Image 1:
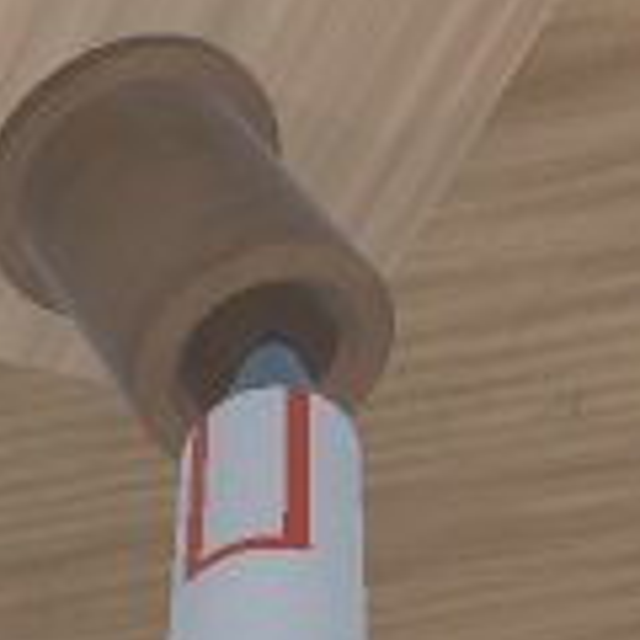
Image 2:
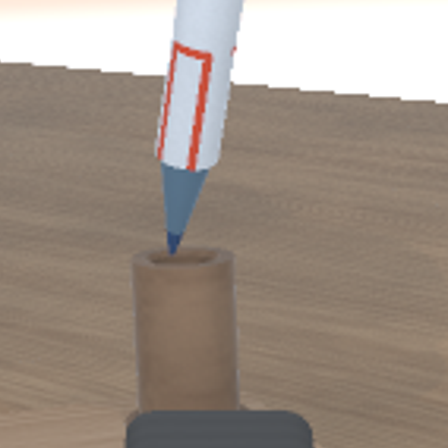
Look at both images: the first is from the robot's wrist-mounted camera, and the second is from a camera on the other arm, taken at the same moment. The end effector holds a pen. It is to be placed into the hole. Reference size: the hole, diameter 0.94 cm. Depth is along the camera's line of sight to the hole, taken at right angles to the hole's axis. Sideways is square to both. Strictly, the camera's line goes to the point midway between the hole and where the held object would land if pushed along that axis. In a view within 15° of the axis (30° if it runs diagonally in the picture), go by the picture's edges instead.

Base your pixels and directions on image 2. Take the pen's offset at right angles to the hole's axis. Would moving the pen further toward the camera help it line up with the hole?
No

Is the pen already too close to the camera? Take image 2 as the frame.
Yes

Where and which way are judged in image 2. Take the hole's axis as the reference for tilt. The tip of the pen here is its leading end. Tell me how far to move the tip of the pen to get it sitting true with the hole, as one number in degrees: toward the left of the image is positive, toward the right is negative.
-9.8°

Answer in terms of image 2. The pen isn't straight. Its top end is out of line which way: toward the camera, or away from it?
toward

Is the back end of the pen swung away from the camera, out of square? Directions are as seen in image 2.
No
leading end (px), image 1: (272, 336)
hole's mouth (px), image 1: (264, 360)
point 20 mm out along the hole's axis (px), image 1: (398, 538)
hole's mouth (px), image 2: (182, 257)
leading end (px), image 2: (171, 253)
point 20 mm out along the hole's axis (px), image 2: (176, 118)
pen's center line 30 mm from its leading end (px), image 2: (200, 63)
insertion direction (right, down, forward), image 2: [0.04, 0.96, 0.28]
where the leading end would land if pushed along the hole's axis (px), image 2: (172, 259)
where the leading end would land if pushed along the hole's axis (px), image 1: (266, 329)
